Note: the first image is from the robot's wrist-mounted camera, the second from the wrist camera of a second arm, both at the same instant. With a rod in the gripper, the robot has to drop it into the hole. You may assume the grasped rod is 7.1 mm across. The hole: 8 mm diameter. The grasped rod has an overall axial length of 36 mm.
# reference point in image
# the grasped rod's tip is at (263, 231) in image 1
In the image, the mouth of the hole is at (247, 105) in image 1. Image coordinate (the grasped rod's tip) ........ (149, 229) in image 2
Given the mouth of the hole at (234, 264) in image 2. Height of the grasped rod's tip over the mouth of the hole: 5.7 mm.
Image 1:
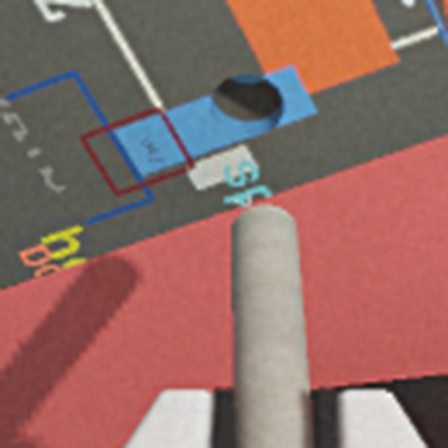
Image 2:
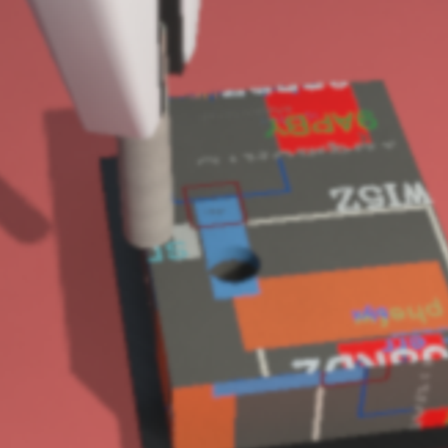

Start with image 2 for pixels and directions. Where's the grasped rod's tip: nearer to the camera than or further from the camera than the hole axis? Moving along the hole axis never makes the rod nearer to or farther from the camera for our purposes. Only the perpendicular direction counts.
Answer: Further

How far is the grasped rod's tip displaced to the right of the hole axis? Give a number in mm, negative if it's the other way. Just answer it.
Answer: -12.3

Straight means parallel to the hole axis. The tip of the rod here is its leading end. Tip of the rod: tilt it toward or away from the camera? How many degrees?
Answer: Toward, 3.1°

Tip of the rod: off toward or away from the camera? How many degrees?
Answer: Away, 3.1°

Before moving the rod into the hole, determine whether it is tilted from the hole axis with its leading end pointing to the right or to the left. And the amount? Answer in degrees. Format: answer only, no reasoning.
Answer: Right, 1.0°
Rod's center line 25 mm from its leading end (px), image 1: (272, 407)
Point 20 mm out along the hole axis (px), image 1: (239, 227)
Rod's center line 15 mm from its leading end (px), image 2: (143, 153)
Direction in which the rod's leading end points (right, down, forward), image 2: [-0.03, 0.54, 0.84]
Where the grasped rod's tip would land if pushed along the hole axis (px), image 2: (150, 257)
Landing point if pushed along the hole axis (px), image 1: (264, 198)
